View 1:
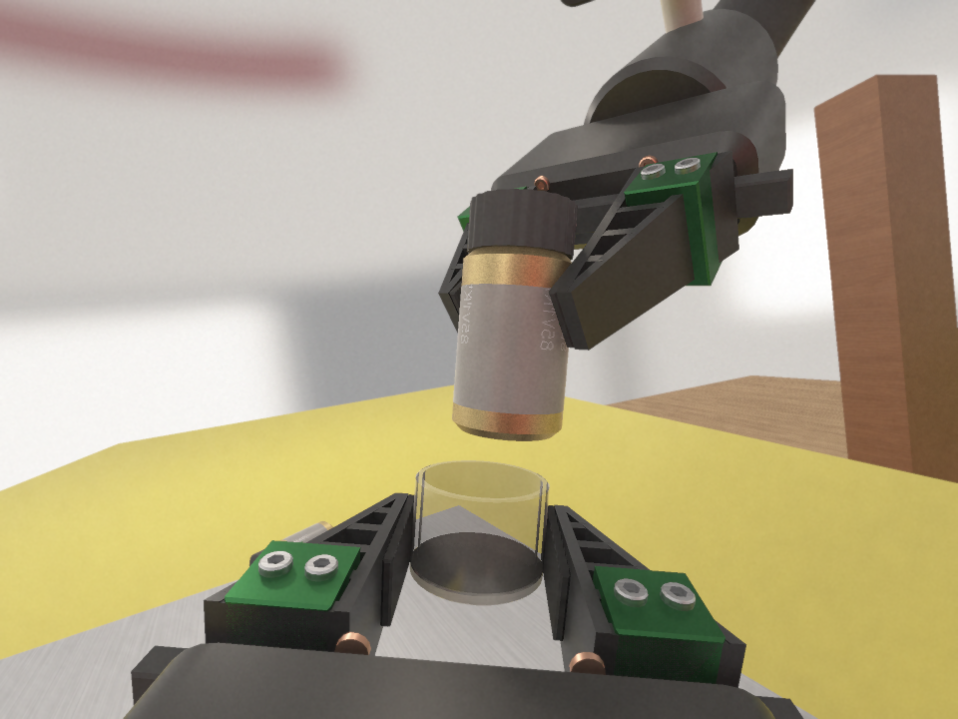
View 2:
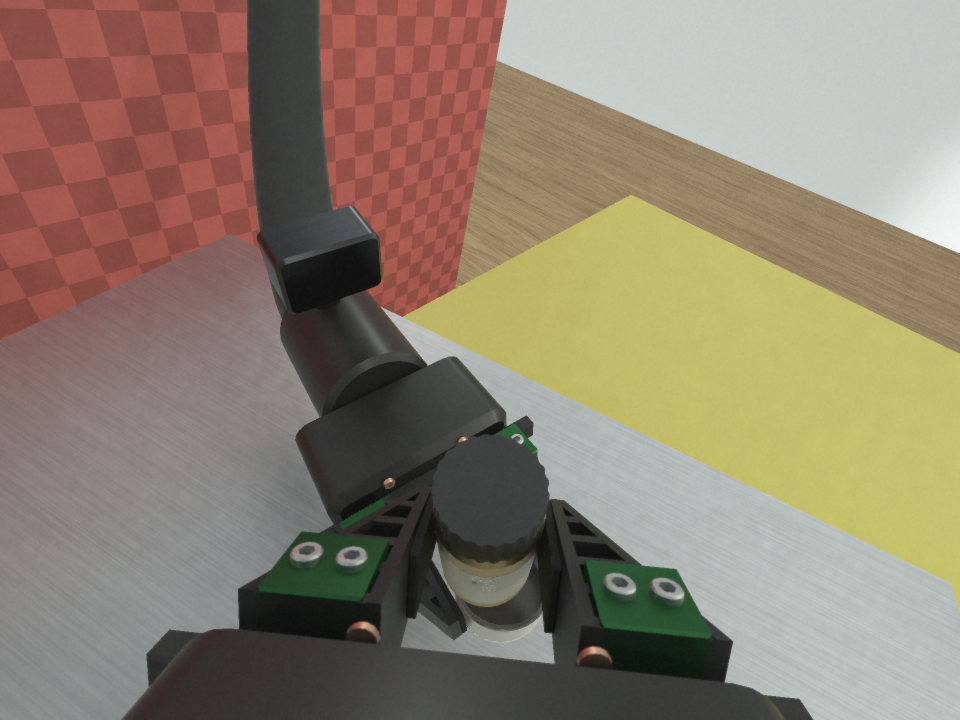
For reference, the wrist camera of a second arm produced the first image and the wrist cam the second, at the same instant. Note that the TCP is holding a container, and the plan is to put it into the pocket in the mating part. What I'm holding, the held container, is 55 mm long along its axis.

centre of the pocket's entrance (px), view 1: (482, 477)
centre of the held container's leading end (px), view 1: (505, 430)
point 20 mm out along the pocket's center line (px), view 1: (488, 400)
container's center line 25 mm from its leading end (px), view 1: (513, 329)
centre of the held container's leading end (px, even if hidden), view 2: (486, 559)
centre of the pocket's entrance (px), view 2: (503, 572)
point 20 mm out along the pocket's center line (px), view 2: (506, 554)
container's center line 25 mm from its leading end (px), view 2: (487, 532)
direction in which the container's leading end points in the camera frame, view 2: [-0.01, 0.62, 0.78]
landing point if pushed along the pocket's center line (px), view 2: (485, 571)
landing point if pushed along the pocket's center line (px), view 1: (502, 483)

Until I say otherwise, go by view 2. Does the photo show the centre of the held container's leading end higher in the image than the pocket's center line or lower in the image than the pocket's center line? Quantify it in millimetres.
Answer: 0 mm

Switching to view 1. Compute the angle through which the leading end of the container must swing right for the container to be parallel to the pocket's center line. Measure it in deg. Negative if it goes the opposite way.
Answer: 0
